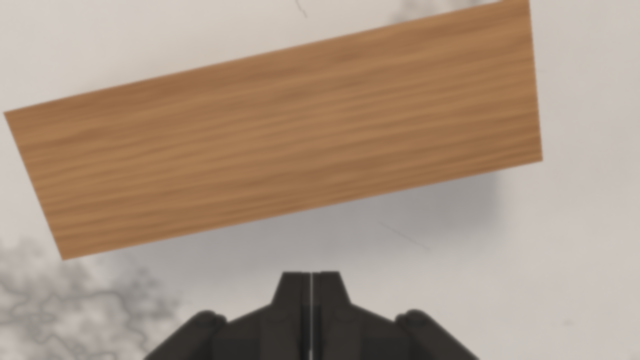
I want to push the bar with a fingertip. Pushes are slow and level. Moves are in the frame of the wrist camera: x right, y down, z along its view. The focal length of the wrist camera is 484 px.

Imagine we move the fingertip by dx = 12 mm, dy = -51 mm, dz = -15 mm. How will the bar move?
It slides, and turns counterclockwise by about 25° (seen from above).
